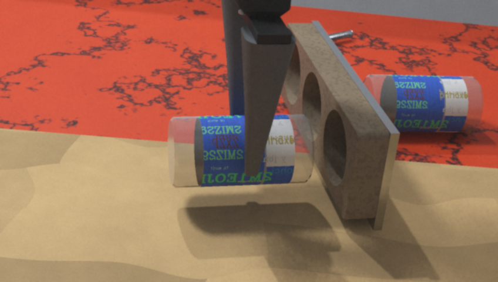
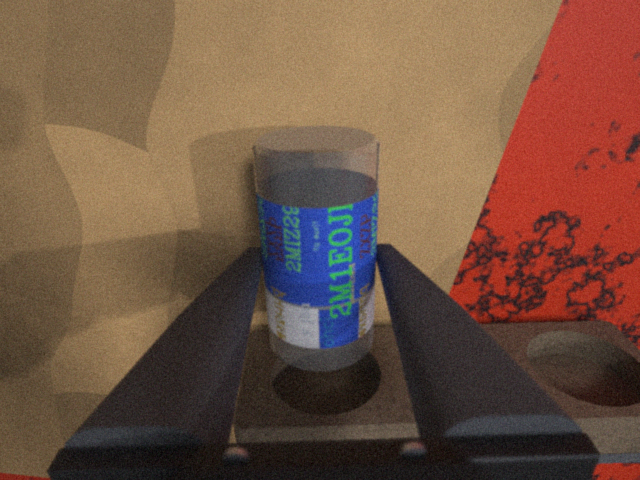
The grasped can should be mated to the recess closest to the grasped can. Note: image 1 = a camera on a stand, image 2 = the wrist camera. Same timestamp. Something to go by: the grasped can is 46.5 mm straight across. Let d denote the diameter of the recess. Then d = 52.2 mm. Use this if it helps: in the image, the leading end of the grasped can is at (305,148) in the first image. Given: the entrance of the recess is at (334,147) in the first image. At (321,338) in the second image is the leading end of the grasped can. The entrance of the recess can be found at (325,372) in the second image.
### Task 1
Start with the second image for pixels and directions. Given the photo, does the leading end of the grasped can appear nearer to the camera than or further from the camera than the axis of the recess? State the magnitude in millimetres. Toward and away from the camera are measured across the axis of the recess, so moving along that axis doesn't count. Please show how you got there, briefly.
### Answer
The second image: leading end at (321,338), recess at (325,372)
The first image: leading end at (305,148), recess at (334,147)
Let g be the gap along the axis, d the offset away from the second image's camera, and s the offset to the right in the second image
s ≈ -1.7 mm
In the second image it looks 14.6 mm out along the axis: 0.74 g + 0.68 d = 14.6
In the first image it looks 0.0 mm across the axis (down is positive): 0.86 d - 0.51 s = 0.0
Solving: g = 20.7 mm, d = -1.0 mm
Final answer: 1.0 mm nearer
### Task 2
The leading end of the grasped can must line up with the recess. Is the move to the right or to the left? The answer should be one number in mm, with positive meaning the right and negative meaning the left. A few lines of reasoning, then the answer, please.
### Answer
Leading end at (321,338), recess at (325,372)
Gap along the axis ≈ 20.7 mm
Pushed straight in, it lands at (322,373)
Its miss has a component of 3.6 px to the left
Scale that way ≈ 2.1 px/mm
Offset = 3.6 / 2.1 = 1.7 mm
Final answer: 1.7
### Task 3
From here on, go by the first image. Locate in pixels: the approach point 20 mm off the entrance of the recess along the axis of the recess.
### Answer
(306,148)
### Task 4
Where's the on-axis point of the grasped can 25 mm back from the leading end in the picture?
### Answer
(269,149)
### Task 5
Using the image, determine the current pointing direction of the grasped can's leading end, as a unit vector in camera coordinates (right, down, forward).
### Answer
[0.98, -0.03, 0.20]
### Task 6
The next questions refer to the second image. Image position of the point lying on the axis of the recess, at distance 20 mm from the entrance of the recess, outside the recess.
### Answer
(325,338)
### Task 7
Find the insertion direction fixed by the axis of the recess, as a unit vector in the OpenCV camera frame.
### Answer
[0.02, 0.90, 0.44]
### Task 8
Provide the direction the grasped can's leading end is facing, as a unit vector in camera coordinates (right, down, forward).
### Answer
[0.02, 0.90, 0.44]
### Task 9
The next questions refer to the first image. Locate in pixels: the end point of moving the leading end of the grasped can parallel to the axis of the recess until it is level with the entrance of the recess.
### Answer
(335,147)
